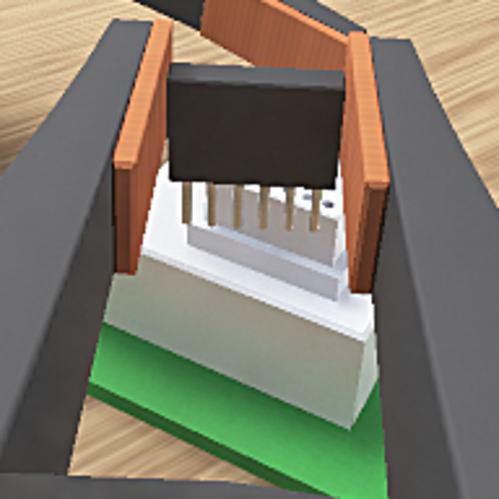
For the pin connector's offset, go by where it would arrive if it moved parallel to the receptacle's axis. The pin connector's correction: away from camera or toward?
Away from the camera.
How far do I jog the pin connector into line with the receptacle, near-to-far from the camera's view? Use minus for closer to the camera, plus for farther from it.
+19.2 mm
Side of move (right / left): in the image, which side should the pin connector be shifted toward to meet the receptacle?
Right
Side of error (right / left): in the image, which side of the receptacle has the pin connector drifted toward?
Left
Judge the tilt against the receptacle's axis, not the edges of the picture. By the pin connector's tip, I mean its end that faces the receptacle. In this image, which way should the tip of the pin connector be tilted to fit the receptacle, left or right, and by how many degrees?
Left, 2 degrees
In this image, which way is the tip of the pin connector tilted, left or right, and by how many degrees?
Right, 2 degrees
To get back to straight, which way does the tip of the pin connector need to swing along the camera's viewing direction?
Toward the camera
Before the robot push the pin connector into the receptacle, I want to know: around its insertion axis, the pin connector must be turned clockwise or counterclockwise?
Clockwise
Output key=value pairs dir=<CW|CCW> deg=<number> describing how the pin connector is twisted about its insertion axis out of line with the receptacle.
dir=CCW deg=24
